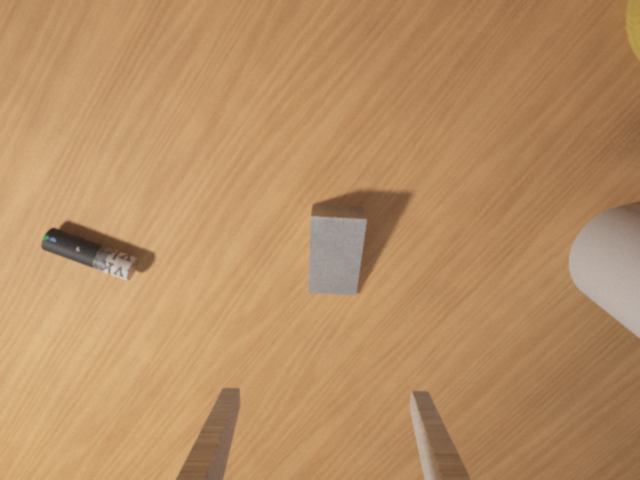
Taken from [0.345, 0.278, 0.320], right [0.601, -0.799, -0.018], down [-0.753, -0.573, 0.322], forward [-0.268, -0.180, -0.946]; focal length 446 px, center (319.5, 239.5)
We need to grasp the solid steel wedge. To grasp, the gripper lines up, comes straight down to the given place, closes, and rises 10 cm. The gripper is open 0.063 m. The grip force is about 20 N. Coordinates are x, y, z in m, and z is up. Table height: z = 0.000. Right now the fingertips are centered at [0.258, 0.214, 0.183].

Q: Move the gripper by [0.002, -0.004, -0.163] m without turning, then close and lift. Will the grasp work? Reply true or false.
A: true

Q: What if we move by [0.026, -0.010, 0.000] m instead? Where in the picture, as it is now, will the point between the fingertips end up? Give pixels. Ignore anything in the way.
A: [391, 363]

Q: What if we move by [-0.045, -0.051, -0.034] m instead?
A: [354, 465]

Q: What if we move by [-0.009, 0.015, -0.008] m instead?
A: [278, 379]
